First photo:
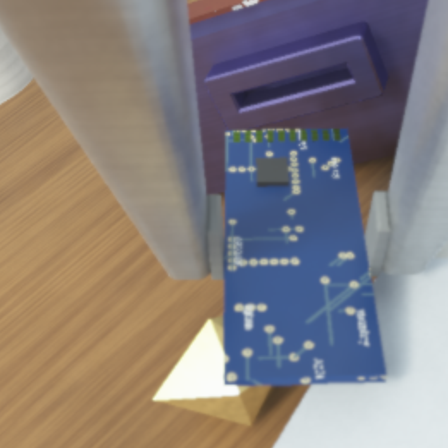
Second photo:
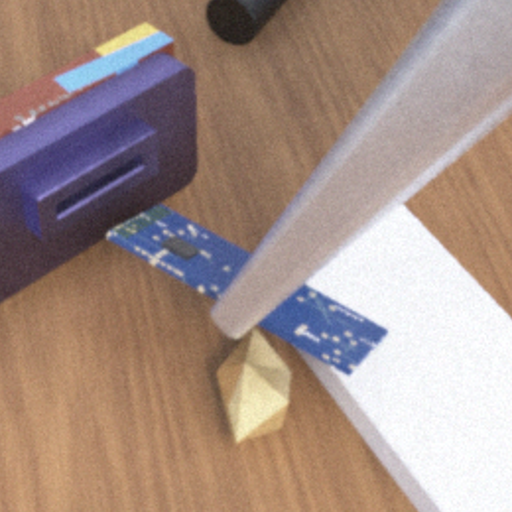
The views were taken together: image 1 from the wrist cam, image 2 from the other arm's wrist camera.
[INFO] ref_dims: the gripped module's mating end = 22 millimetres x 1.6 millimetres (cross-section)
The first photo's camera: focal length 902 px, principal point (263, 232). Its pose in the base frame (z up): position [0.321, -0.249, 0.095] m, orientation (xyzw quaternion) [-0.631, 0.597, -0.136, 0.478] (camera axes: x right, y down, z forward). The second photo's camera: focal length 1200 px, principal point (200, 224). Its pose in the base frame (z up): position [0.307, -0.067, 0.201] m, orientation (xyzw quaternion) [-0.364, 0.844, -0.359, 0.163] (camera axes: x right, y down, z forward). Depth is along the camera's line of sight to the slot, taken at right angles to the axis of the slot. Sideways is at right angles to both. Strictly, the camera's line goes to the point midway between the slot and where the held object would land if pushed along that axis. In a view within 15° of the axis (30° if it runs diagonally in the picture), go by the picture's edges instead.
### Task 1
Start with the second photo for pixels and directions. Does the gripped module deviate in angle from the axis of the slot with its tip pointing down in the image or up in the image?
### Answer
down

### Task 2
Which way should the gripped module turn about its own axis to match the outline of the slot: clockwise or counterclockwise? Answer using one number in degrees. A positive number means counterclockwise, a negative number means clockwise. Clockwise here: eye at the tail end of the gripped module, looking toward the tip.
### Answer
24

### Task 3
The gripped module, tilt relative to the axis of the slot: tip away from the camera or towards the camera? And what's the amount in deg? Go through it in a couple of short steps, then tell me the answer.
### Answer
If it were straight, the gripped module would be seen about 55° from end-on
It's seen about 69° from end-on
Its tail end leans 69 - 55 = 14° away from the camera, so its tip points towards the camera
Final answer: 14° towards

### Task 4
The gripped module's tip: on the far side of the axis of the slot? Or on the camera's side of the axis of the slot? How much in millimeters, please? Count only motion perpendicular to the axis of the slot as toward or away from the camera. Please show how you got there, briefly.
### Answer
The second photo: tip at (133, 219), slot at (101, 185)
The first photo: tip at (286, 132), slot at (290, 88)
Let g be the gap along the axis, d the offset away from the second photo's camera, and s the offset downward in the second photo
s ≈ 1.8 mm
In the second photo it looks 10.0 mm out along the axis: 0.8 g + 0.61 d = 10.0
In the first photo it looks 2.6 mm across the axis (right is positive): 0.98 d - 0.21 s = 2.6
Solving: g = 10.2 mm, d = 3.0 mm
Final answer: 3.0 mm to the far side
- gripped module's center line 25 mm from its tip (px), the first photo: (293, 221)
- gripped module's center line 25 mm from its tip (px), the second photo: (231, 274)
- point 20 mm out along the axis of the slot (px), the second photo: (162, 231)
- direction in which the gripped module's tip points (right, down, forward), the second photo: [-0.83, -0.46, 0.31]
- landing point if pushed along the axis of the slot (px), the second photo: (103, 196)
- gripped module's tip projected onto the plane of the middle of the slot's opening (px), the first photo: (299, 103)
